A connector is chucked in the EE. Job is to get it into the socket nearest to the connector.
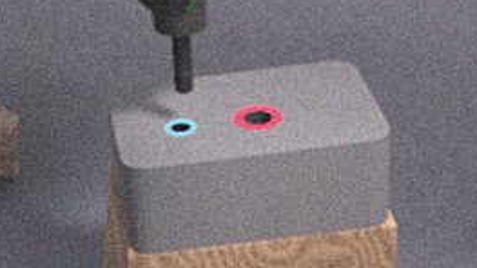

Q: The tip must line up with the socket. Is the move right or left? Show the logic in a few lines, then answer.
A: Tip at (184, 91), socket at (180, 127)
Gap along the axis ≈ 6.7 mm
Pushed straight in, it lands at (186, 121)
Its miss has a component of 6.0 px right
Scale that way ≈ 5.26 px/mm
Offset = 6.0 / 5.26 = 1.1 mm
Answer: Left

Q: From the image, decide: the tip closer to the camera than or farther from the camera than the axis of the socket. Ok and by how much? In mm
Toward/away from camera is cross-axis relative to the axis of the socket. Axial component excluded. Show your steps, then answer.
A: Tip at (184, 91), socket at (180, 127)
Gap along the axis ≈ 6.7 mm
Pushed straight in, it lands at (186, 121)
Its miss has a component of 5.4 px farther from the camera
Scale that way ≈ 2.58 px/mm
Offset = 5.4 / 2.58 = 2.1 mm
Answer: Farther, 2.1 mm
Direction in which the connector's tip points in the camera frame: [0.12, 0.85, 0.51]
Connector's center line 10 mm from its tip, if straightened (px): (181, 44)
